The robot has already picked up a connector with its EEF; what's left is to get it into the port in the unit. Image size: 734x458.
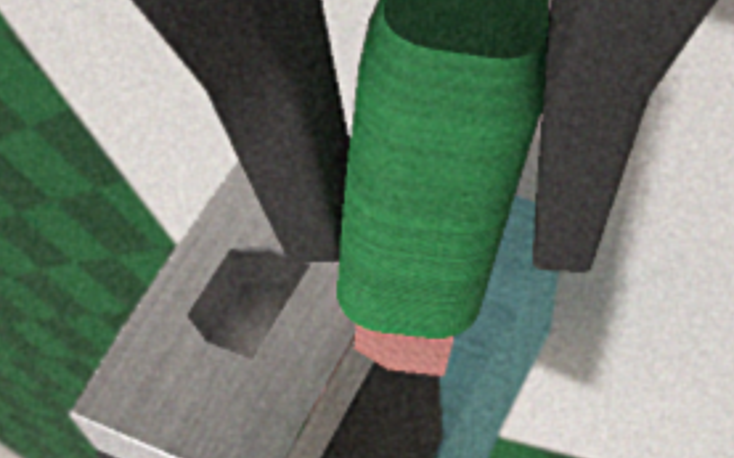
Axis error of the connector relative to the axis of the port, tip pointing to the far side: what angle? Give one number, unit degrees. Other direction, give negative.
-1
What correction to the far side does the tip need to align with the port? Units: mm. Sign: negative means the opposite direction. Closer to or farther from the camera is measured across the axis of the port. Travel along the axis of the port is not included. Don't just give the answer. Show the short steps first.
Tip at (403, 318), port at (245, 294)
Gap along the axis ≈ 1.3 mm
Pushed straight in, it lands at (404, 324)
Its miss has a component of 68.6 px to the near side
Scale that way ≈ 7.06 px/mm
Offset = 68.6 / 7.06 = 9.7 mm
=> 9.7
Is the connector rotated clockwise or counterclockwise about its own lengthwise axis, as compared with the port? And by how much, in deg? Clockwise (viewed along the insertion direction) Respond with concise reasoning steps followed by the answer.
Across its tip, its midline runs from (359, 312) to (448, 323)
Matched to the port, that would run from (364, 300) to (443, 336)
So it's rolled about 21° counterclockwise
=> counterclockwise, 21°
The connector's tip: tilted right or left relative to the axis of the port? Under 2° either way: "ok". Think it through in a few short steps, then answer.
Tip at (403, 318)
30 mm back along its center line: (438, 138)
If it were straight, that would be at (385, 149)
The difference has a component of 54.5 px right
At about 11.09 px/mm, that's 54.5 / 11.09 = 4.9 mm
Its tail end leans asin(4.9 / 30) = 9° that way, so its tip points left
=> left
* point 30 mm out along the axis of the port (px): (188, 131)
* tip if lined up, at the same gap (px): (243, 288)
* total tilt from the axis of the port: 9°
